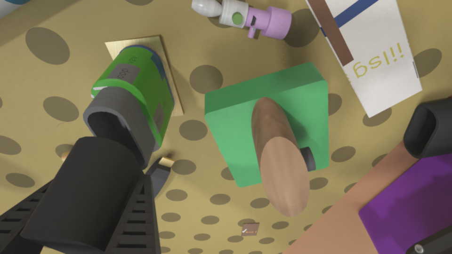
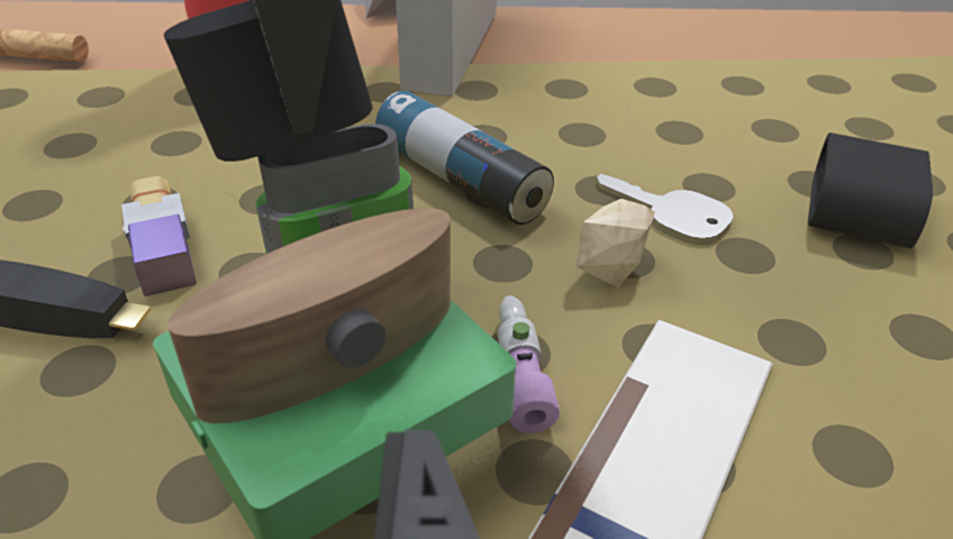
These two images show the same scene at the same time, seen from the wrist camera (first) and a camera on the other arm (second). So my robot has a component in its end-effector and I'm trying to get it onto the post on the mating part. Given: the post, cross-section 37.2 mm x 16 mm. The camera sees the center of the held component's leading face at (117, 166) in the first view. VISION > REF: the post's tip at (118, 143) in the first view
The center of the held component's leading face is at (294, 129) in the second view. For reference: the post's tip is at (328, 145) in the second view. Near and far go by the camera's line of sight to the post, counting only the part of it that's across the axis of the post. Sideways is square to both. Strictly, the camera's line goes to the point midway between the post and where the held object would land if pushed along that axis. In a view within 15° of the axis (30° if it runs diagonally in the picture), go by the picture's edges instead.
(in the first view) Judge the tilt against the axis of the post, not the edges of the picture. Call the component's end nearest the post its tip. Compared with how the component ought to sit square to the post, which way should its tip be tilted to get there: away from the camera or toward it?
Away from the camera
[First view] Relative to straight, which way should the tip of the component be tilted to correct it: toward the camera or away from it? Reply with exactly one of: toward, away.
away
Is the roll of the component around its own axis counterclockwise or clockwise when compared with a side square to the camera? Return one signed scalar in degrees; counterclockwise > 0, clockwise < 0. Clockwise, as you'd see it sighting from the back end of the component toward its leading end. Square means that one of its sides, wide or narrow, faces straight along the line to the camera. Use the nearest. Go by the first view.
29
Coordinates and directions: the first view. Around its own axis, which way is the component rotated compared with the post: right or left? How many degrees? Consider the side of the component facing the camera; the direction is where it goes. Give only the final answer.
Right, 8°
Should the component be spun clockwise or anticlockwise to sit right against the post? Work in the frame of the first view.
anticlockwise
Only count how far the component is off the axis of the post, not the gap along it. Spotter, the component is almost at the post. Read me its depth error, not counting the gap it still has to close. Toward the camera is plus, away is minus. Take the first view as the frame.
-7.1 mm
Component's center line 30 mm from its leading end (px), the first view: (82, 246)
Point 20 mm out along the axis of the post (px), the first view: (96, 185)
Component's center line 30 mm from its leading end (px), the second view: (253, 15)
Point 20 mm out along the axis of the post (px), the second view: (317, 72)
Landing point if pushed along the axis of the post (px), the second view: (298, 149)
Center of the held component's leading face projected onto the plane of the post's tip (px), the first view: (122, 156)
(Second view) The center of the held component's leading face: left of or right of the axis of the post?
Left
